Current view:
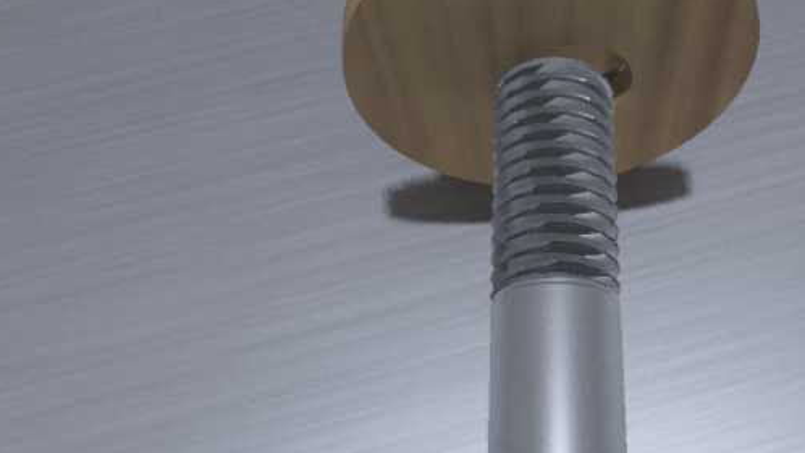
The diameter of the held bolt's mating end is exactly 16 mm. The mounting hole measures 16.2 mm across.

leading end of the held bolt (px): (553, 93)
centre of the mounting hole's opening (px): (573, 85)
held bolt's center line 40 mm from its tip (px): (556, 380)
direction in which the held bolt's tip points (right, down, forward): [-0.01, -0.93, 0.36]
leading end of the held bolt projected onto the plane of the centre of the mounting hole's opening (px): (551, 79)
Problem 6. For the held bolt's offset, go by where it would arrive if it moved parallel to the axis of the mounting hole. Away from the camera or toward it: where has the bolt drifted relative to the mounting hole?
Toward it
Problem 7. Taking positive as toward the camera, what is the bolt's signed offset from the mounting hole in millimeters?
+1.9 mm
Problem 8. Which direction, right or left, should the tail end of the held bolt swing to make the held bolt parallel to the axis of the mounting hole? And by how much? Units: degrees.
right, 5°
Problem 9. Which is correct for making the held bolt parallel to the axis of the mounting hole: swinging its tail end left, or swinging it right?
right
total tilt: 5°
